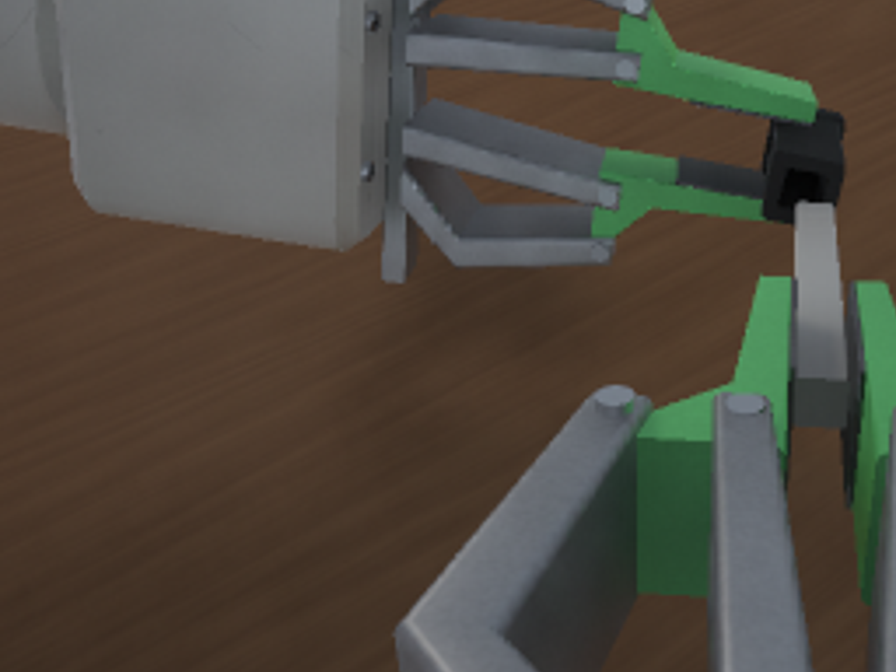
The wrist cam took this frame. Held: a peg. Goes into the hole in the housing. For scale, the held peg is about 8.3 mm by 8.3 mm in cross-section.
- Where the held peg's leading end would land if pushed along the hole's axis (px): (814, 218)
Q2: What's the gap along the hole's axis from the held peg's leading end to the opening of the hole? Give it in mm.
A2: Hard to tell at this size: probably 0 to 17 mm. A closer look would settle it.
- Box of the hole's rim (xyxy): [778, 167, 828, 215]
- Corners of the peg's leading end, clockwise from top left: (797, 201), (834, 203), (831, 238), (795, 236)
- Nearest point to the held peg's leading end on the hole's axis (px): (802, 193)
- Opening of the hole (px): (802, 191)
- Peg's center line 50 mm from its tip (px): (817, 313)
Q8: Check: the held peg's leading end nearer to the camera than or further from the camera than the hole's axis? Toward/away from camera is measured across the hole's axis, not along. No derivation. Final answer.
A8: Further
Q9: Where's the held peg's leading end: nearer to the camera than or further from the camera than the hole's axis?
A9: Further
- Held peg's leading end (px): (814, 220)
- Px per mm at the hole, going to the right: 4.4
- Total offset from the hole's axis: 6.8 mm
